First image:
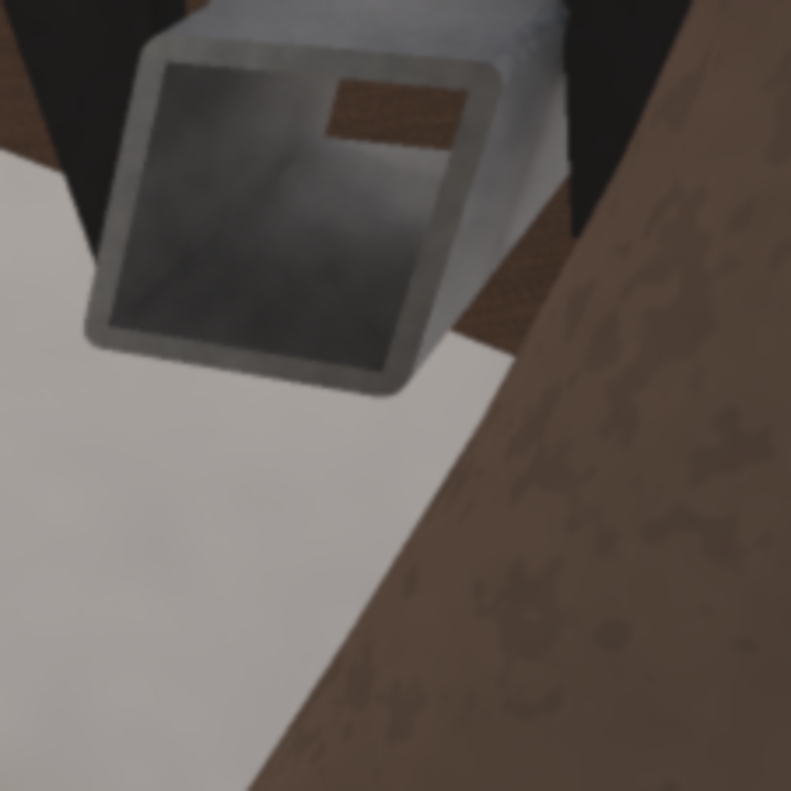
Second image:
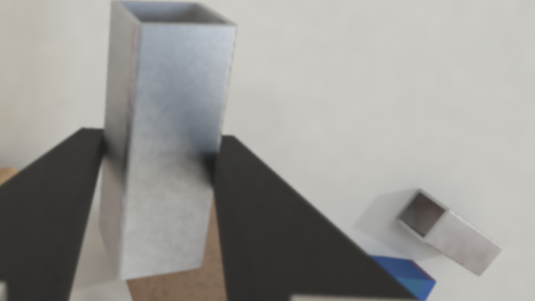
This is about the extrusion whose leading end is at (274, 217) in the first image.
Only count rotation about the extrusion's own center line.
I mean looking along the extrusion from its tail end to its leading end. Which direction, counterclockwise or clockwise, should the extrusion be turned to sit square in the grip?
clockwise

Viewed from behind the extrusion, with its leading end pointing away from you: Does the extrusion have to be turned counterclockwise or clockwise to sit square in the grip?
clockwise

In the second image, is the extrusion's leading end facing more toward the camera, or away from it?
away

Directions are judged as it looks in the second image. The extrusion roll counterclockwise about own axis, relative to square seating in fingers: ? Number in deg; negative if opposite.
+19
